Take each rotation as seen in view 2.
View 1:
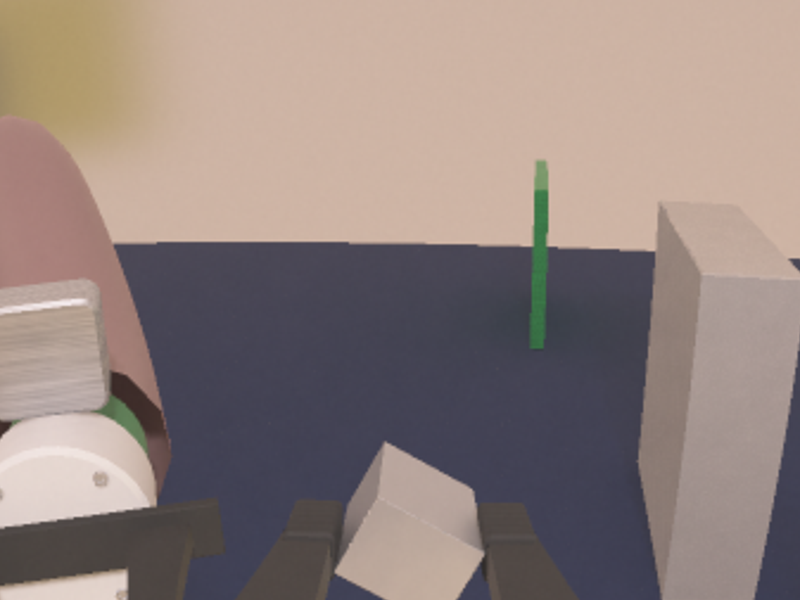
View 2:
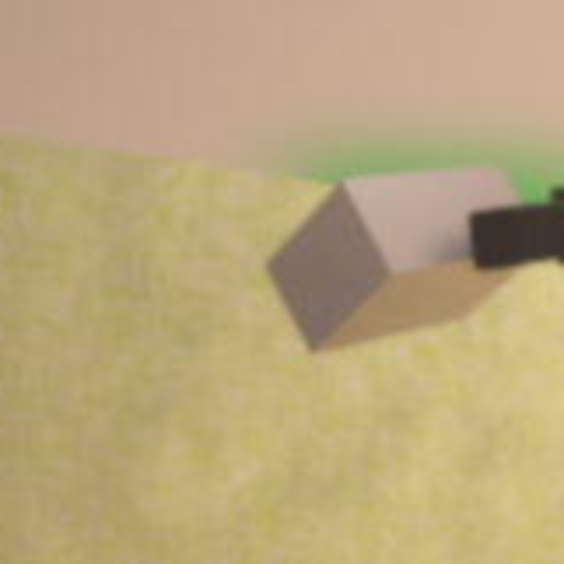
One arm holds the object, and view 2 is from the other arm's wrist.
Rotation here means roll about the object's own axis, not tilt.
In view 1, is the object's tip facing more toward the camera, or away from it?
away
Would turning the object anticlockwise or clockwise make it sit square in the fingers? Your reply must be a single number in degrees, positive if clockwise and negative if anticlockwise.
29
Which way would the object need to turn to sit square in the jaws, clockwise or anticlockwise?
clockwise
